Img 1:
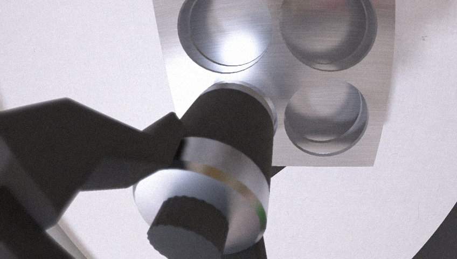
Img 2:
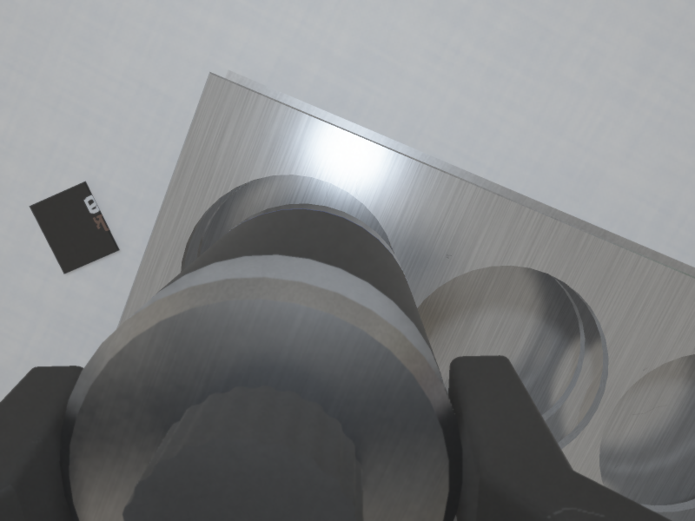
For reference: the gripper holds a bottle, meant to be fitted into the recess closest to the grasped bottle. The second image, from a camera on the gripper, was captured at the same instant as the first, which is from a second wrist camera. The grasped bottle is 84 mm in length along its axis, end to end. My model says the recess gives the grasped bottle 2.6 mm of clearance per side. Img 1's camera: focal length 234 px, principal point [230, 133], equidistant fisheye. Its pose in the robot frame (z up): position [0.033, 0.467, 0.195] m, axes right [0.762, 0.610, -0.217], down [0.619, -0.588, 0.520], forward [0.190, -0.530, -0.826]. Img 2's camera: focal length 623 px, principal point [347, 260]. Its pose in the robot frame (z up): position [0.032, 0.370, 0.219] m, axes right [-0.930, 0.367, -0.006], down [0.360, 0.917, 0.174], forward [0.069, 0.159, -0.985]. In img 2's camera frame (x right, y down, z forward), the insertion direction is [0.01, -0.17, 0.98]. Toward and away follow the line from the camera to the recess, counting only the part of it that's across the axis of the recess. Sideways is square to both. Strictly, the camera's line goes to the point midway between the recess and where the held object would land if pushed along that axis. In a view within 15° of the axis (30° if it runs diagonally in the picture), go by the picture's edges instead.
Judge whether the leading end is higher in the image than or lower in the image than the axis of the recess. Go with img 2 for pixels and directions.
lower

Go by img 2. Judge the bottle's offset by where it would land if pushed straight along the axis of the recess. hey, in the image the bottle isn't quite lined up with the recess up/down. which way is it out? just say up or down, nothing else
down

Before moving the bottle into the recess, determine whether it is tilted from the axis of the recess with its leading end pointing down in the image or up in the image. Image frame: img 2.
up

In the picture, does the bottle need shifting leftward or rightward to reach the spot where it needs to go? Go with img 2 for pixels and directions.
It needs shifting leftward.

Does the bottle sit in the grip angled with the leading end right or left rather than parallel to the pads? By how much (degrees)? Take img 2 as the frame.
0.0 deg
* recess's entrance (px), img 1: [234, 120]
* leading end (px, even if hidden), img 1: [231, 121]
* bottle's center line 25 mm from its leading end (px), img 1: [222, 145]
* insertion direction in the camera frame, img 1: [0.22, -0.52, 0.83]
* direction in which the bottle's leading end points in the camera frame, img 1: [0.18, -0.51, 0.84]
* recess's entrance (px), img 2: [289, 284]
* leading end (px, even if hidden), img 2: [303, 307]
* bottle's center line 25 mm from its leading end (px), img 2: [294, 345]
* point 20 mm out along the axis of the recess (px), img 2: [280, 304]
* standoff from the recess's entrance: 11.0 mm
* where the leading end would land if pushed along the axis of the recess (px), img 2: [307, 296]
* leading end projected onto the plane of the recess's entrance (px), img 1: [235, 113]
